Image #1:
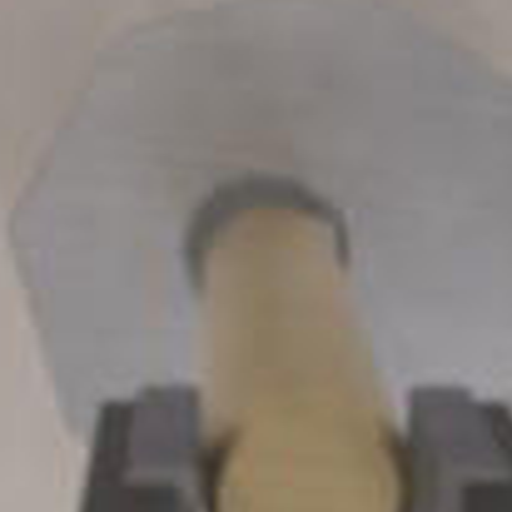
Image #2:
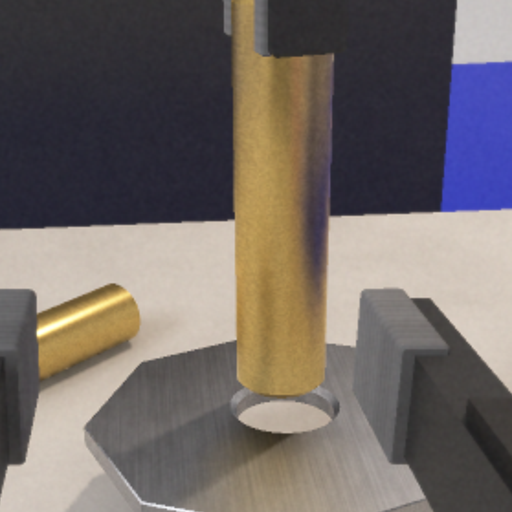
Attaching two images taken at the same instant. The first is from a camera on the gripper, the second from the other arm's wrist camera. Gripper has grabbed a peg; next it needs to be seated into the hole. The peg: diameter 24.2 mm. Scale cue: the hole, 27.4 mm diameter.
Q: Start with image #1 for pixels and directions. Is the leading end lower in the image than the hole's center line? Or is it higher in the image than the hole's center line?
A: lower
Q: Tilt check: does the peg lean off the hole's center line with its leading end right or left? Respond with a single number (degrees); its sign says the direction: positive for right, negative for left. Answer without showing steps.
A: 0
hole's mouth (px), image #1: [265, 251]
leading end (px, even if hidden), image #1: [271, 269]
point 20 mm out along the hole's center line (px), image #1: [270, 278]
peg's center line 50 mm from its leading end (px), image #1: [285, 353]
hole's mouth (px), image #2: [284, 405]
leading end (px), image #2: [280, 380]
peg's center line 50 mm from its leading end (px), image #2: [281, 208]
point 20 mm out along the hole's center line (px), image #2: [285, 341]
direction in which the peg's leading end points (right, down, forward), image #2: [0.06, 0.91, 0.42]
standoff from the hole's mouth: 8.2 mm
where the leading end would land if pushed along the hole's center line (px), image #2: [280, 406]
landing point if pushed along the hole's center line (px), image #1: [269, 258]
